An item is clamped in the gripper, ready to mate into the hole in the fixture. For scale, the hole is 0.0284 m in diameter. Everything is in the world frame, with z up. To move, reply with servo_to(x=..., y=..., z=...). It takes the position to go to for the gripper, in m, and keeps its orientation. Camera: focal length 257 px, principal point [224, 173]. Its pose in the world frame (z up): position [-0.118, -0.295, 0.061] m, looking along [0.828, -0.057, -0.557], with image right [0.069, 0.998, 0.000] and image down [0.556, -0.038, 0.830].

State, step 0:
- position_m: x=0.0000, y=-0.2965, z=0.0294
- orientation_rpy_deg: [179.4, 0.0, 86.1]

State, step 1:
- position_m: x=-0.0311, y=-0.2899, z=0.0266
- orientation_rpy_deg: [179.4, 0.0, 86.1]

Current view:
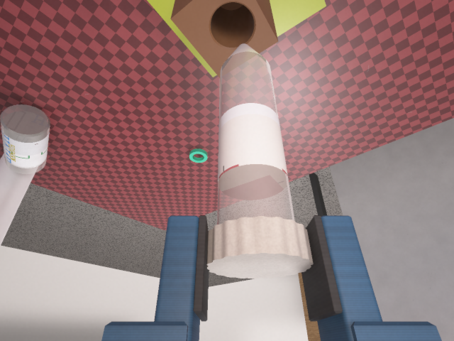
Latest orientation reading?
[179.4, 0.0, 86.1]
